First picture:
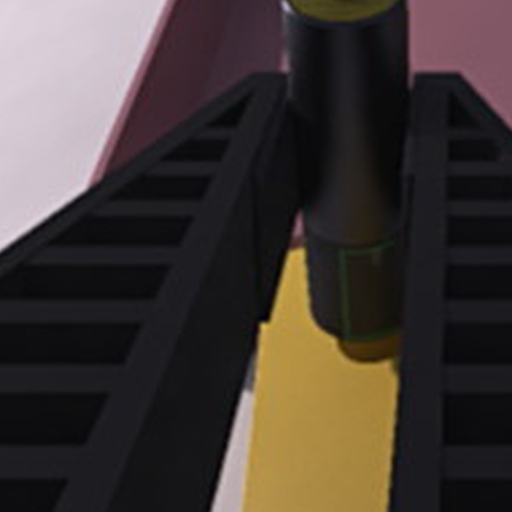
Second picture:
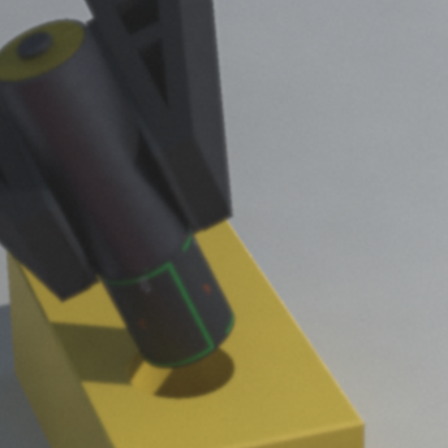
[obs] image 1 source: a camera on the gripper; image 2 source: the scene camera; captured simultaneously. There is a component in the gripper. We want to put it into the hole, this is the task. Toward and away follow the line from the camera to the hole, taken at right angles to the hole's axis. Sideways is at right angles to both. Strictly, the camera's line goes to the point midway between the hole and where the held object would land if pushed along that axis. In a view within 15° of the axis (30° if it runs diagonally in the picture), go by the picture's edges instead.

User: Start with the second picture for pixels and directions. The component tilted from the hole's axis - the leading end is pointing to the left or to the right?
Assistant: Right
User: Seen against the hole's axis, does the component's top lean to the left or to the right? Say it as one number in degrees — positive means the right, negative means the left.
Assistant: -22
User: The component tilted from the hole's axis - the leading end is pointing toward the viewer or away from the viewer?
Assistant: Away
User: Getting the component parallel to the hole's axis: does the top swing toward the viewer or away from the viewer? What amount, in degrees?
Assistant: Away, 4 degrees
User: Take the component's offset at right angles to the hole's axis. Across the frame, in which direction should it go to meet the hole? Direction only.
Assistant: left
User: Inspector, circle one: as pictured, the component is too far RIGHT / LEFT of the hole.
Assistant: Right
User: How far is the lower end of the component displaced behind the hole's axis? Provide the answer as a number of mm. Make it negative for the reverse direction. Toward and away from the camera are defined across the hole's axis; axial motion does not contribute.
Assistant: 1
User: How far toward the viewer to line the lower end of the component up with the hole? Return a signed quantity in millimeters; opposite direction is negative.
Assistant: 1
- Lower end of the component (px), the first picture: [362, 302]
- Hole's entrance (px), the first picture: [387, 317]
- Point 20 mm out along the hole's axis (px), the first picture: [324, 212]
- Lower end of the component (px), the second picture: [189, 336]
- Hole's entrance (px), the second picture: [180, 368]
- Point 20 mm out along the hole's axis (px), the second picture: [177, 246]
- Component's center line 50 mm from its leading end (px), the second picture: [36, 49]
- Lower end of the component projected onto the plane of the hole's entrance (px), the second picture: [189, 363]
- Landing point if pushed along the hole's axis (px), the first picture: [376, 325]
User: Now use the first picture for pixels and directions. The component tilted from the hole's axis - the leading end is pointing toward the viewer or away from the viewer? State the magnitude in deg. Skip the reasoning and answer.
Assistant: Away, 11 degrees
